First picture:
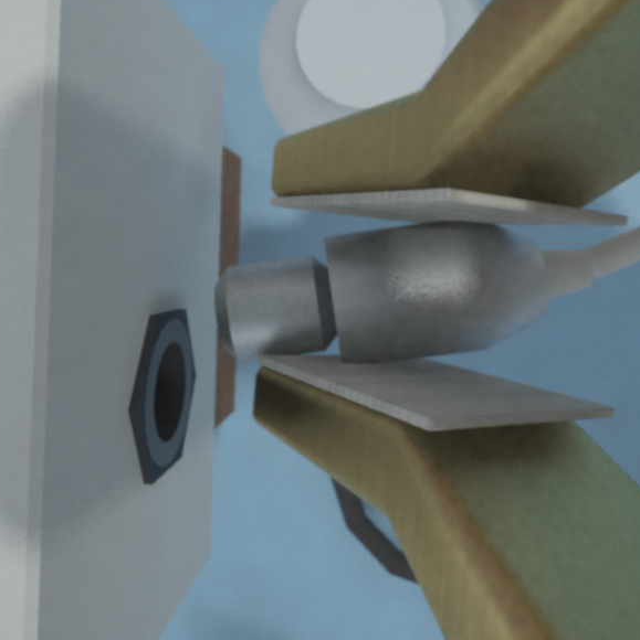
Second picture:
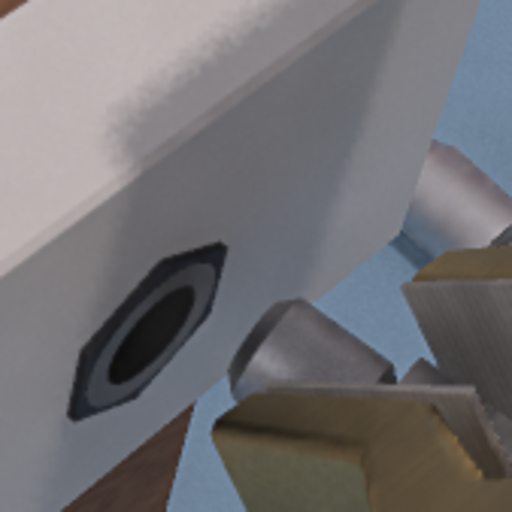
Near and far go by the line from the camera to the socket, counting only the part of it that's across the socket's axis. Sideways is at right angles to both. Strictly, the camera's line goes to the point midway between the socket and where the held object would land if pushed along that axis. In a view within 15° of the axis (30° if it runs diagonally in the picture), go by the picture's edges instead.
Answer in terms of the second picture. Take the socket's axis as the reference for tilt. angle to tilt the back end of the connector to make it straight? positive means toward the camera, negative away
+9.4°
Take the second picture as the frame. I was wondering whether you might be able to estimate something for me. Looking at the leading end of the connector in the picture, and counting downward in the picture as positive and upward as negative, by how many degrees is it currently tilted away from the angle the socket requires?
+5.3°
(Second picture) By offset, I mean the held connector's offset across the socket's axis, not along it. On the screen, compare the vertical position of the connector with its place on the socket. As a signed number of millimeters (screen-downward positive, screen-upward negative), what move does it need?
+6.3 mm
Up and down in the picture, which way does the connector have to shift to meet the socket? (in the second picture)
Down
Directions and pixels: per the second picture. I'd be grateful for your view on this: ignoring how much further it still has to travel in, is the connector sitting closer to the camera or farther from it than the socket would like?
farther
